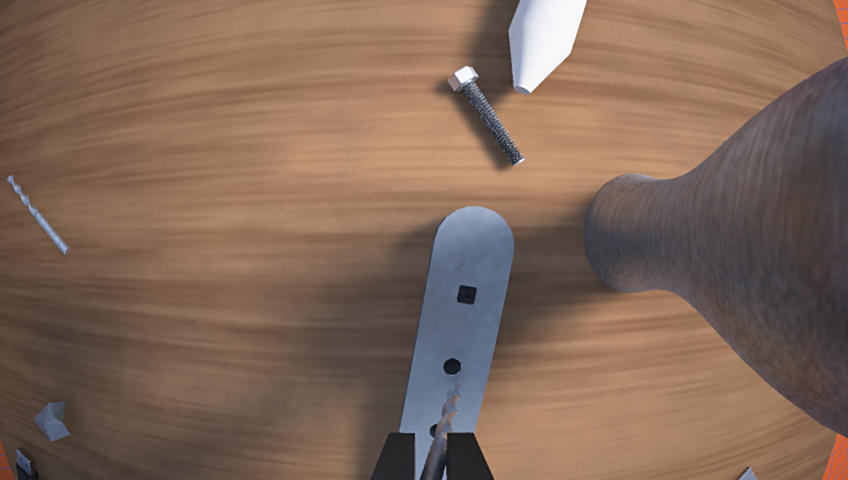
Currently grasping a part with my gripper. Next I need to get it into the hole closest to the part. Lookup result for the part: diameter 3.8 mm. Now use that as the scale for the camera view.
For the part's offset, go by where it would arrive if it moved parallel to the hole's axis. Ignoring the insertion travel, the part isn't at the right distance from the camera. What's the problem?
It's too far from the camera.
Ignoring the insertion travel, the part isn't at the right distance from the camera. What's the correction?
Bring it closer to the camera.
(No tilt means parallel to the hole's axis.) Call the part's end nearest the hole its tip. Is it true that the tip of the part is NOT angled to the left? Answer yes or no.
yes
